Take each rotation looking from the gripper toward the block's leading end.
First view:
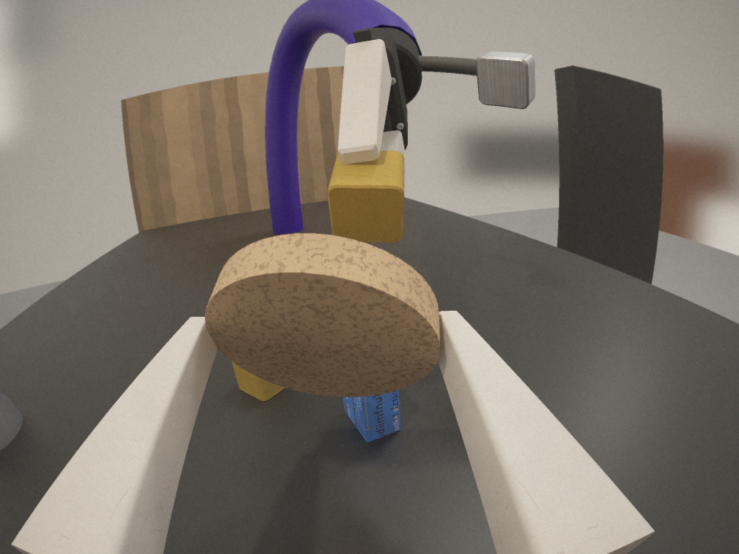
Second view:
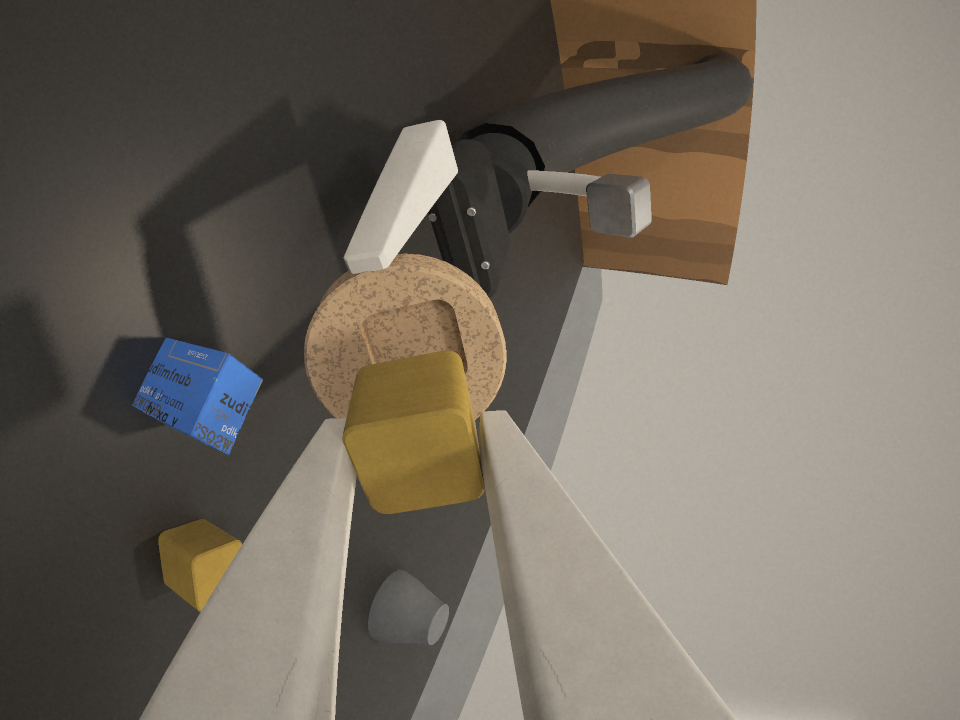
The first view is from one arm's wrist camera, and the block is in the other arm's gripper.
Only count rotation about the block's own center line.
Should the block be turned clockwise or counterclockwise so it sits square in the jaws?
clockwise
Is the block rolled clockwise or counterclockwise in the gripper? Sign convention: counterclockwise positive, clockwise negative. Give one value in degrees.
+10
